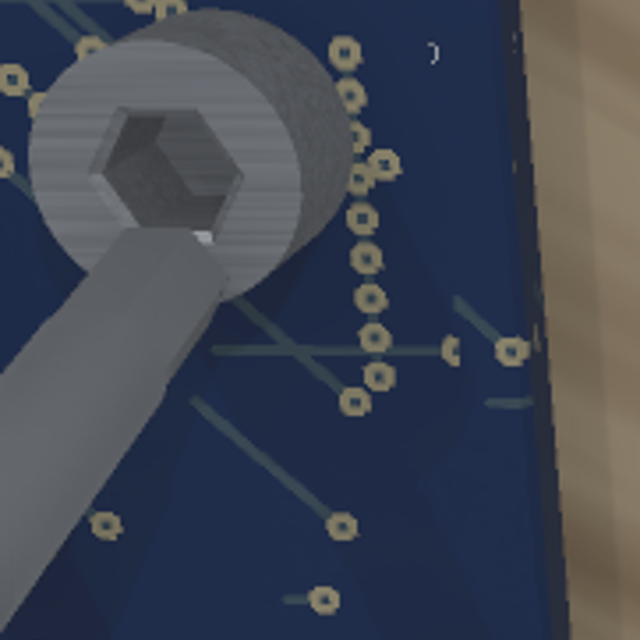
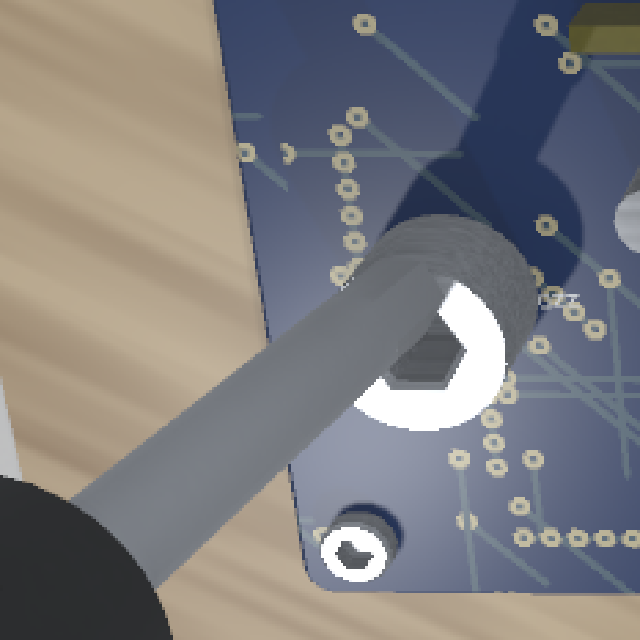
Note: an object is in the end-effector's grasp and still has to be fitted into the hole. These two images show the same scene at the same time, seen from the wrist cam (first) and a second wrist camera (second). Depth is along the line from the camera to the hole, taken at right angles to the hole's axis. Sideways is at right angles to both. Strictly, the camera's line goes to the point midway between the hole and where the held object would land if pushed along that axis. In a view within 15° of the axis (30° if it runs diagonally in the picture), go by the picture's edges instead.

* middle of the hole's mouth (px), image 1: (165, 176)
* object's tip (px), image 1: (170, 273)
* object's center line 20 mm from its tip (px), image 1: (18, 474)
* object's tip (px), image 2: (404, 294)
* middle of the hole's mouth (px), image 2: (413, 349)
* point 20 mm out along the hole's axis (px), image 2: (308, 506)
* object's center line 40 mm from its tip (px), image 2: (130, 529)
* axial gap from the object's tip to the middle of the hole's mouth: 0.6 mm
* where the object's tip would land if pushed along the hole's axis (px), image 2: (407, 290)
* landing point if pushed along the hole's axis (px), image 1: (174, 270)

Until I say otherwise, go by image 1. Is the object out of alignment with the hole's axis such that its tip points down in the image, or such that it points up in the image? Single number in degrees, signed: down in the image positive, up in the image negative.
-10.5

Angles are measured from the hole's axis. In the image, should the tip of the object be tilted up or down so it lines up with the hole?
down

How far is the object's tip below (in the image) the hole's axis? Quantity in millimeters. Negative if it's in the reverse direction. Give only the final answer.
5.0

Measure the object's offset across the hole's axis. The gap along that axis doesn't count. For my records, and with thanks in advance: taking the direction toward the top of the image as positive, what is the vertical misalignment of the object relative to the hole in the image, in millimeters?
-5.0 mm

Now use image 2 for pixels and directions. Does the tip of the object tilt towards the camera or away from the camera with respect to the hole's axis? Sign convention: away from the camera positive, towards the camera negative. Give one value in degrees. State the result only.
8.4

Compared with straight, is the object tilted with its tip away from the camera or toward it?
It's tilted with its tip away from the camera.
